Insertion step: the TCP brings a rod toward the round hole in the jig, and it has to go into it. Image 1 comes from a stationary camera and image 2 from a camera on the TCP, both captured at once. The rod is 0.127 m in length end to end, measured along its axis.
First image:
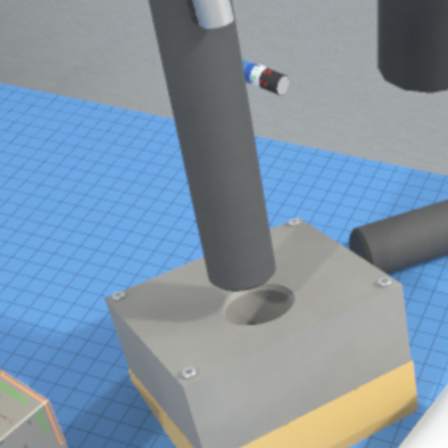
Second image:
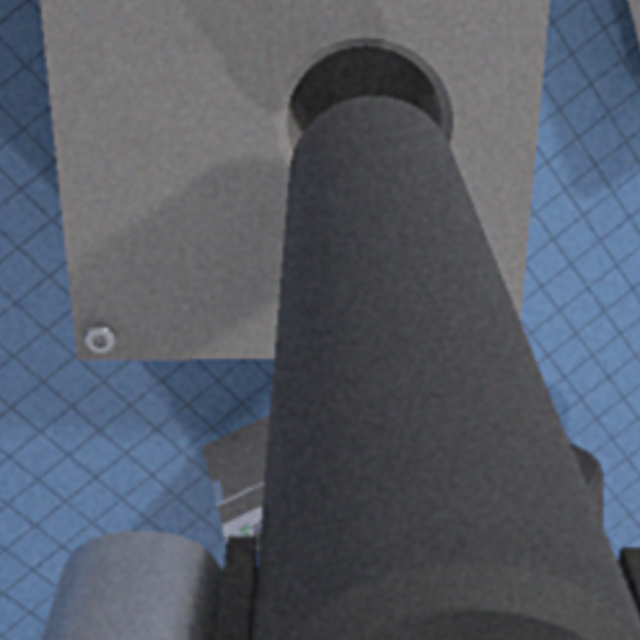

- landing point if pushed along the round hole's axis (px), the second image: [368, 144]
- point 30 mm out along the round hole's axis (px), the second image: [371, 181]

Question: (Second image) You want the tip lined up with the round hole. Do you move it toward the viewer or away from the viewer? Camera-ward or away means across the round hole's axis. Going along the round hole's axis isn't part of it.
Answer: toward

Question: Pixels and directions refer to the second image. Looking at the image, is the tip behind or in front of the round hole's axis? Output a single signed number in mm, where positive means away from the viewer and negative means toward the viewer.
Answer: 3.9
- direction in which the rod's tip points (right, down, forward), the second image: [-0.04, -0.36, 0.93]
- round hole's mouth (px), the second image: [364, 125]
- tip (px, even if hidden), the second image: [371, 174]
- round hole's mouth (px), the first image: [257, 304]
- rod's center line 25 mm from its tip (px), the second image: [379, 223]
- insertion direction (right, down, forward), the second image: [-0.04, -0.40, 0.91]
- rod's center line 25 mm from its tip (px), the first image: [233, 223]

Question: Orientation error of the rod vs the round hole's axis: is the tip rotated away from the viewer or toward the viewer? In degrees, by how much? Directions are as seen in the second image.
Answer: 3° away

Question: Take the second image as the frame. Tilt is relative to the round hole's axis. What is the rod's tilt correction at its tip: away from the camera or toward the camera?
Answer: The tip needs 3° toward the camera.
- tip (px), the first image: [243, 276]
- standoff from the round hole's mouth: 16.3 mm
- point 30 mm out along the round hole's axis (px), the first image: [243, 244]
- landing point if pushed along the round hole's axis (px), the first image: [250, 307]
